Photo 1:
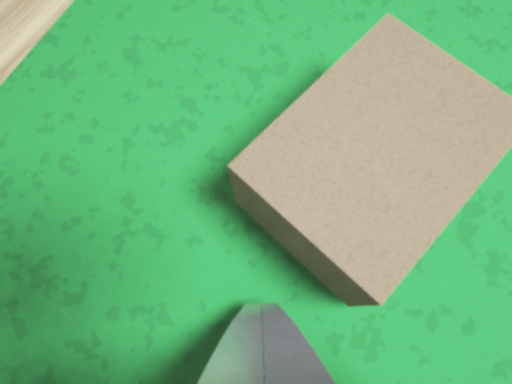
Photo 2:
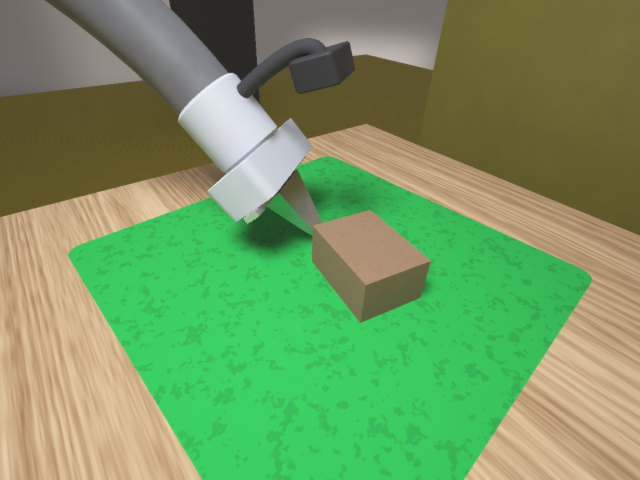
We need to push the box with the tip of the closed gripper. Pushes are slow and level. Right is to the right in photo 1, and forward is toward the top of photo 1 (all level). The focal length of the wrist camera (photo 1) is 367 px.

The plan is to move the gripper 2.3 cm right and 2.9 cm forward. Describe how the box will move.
It slides along with almost no turn.
